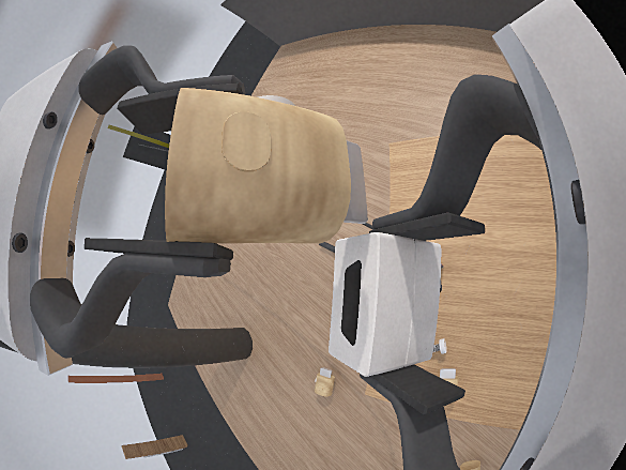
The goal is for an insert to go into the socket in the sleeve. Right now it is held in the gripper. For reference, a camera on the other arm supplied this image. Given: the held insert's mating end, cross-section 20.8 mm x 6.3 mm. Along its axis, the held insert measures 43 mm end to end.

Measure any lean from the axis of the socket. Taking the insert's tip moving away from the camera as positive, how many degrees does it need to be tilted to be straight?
-8°
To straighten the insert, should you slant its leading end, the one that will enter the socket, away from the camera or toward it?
toward
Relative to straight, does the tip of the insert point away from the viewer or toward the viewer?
away
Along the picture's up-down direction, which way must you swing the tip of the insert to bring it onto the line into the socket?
Downward
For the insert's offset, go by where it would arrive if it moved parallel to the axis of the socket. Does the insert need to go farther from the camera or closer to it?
Farther from the camera, by 1 mm.
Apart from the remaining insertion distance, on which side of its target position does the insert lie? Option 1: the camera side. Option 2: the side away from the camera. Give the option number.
1
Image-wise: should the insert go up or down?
Down
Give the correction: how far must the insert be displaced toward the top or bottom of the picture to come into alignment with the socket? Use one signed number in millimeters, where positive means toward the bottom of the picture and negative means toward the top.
+30 mm
